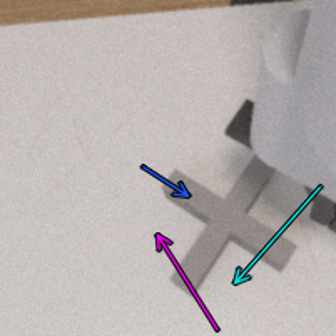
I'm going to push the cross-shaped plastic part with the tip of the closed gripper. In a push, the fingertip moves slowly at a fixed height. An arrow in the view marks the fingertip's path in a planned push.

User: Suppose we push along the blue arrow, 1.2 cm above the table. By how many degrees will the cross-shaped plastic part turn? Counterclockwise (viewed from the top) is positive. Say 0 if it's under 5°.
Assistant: 0
